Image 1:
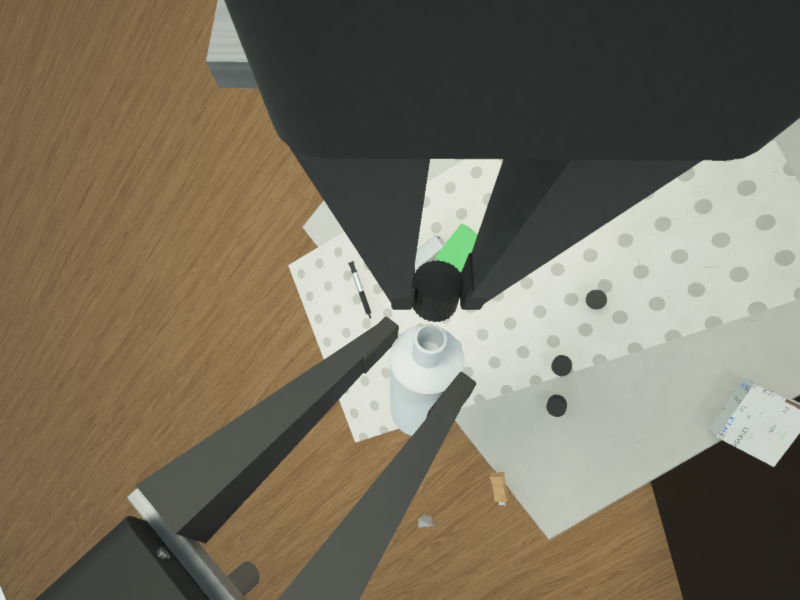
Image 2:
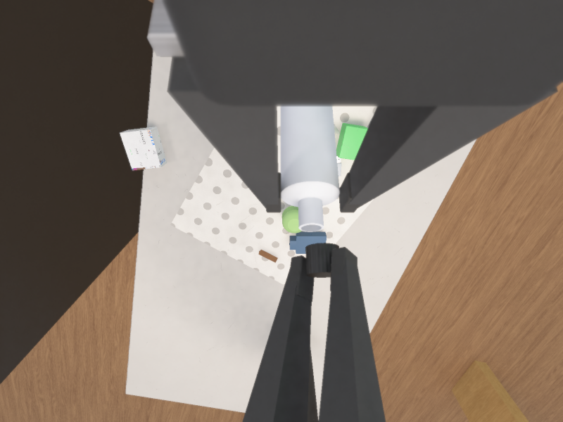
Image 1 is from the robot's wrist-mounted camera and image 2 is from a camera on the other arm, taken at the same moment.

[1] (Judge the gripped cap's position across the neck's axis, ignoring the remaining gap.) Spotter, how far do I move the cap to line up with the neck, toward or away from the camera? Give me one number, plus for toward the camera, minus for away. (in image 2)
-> +12.8 mm

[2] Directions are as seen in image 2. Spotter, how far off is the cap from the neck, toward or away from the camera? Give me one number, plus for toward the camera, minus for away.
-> -12.8 mm

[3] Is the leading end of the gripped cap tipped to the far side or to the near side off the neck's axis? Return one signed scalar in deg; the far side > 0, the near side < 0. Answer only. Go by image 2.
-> -1

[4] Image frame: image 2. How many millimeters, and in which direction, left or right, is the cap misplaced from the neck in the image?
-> 6.1 mm, right

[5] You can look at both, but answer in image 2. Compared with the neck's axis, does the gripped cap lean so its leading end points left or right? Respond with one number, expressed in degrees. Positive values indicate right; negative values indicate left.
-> 0
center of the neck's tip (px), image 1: [430, 338]
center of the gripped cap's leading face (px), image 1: [434, 302]
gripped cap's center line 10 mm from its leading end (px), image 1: [436, 290]
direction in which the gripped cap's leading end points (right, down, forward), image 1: [-0.03, 0.54, 0.84]
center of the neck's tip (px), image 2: [311, 228]
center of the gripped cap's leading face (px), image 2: [322, 247]
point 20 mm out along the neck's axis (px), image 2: [312, 260]
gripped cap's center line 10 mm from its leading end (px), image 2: [322, 262]
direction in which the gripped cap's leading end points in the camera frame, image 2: [0.00, -0.93, 0.37]
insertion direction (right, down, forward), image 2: [0.00, -0.92, 0.39]
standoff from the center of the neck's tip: 8.6 mm
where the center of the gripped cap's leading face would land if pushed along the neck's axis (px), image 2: [321, 234]
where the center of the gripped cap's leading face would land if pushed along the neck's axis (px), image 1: [432, 311]

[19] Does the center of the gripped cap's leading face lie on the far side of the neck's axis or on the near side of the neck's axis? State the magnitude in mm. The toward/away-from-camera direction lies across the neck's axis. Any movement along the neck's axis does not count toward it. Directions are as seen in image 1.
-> 14.1 mm to the far side

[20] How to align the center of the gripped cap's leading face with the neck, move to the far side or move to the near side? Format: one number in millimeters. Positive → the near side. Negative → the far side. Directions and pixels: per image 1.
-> +14.1
